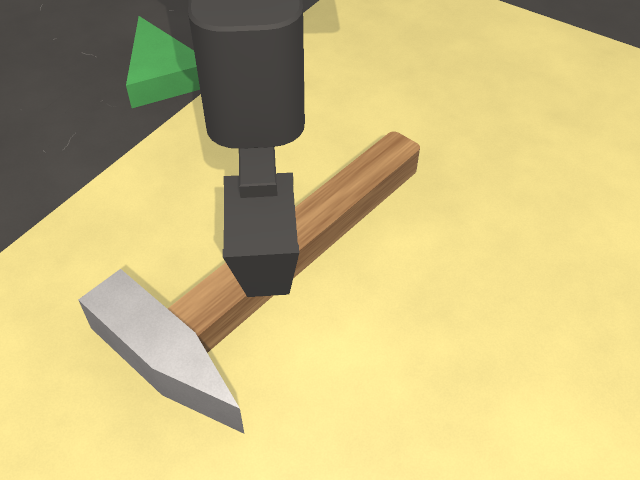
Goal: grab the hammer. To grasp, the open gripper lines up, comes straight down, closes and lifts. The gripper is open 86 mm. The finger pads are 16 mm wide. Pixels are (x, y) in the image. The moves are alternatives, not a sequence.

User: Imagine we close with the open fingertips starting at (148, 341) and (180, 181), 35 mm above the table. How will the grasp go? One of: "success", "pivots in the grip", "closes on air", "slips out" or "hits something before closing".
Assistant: closes on air

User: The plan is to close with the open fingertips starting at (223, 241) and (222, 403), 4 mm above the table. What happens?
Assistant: A finger hits the hammer on the way in.

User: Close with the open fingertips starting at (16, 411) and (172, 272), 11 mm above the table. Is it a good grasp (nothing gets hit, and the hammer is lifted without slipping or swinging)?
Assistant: Yes.

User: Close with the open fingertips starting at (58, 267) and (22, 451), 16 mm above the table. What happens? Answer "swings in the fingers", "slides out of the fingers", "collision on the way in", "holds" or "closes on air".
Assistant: closes on air

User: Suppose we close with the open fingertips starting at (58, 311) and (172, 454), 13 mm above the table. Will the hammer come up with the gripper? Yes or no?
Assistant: No

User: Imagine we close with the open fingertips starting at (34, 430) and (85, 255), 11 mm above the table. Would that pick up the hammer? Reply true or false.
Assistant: false

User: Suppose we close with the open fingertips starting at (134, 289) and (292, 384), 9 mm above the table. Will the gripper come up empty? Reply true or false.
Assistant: true

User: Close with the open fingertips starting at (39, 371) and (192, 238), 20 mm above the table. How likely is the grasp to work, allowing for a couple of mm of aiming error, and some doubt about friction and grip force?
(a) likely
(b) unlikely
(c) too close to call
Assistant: c
